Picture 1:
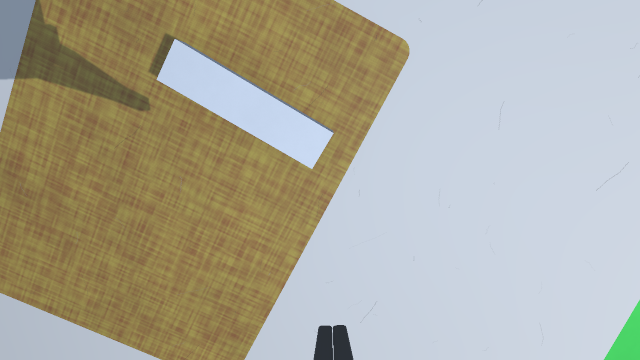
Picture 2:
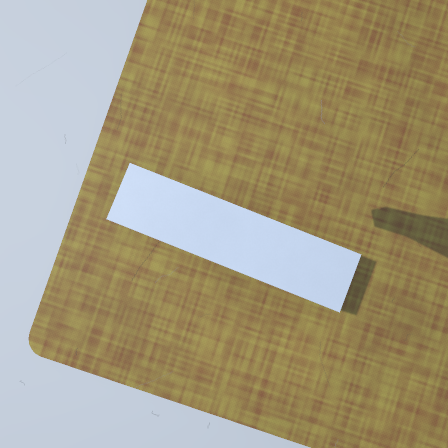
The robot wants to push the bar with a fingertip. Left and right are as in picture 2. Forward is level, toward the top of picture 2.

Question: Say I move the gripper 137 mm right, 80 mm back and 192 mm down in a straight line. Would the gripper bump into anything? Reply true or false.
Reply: true
